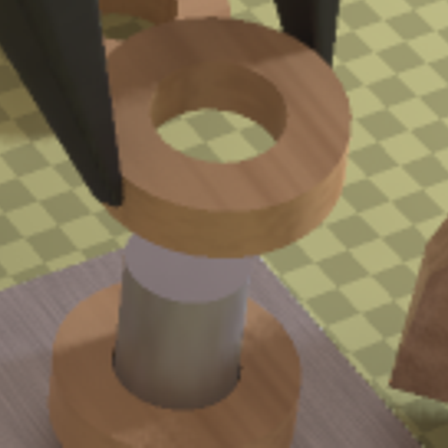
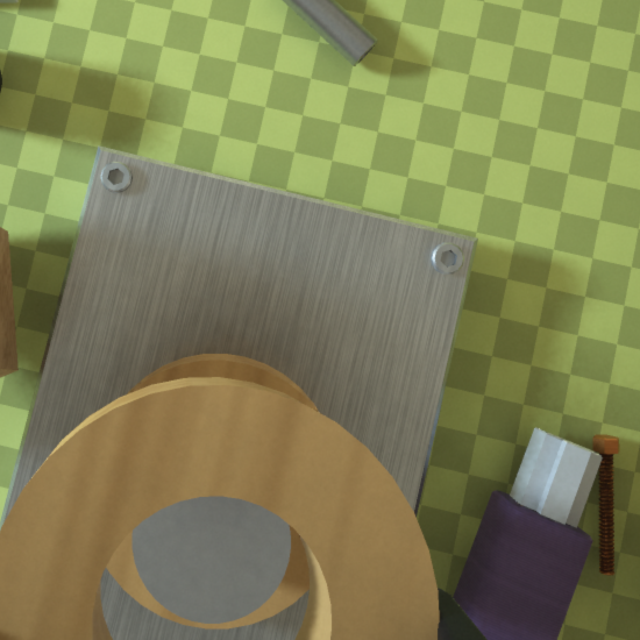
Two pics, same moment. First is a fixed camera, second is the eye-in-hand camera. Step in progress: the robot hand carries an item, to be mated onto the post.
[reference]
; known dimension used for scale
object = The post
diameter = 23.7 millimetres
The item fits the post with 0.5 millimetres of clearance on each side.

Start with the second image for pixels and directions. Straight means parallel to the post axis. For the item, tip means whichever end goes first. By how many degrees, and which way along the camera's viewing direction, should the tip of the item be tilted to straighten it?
4° toward the camera
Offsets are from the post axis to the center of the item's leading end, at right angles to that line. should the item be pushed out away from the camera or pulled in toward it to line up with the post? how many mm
pushed out away from the camera, 4 mm
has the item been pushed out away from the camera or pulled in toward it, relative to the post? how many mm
pulled in toward the camera, 4 mm
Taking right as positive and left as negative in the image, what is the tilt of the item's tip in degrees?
-5°
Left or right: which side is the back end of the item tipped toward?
Right
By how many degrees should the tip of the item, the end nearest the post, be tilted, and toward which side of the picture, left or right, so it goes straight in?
5° to the right
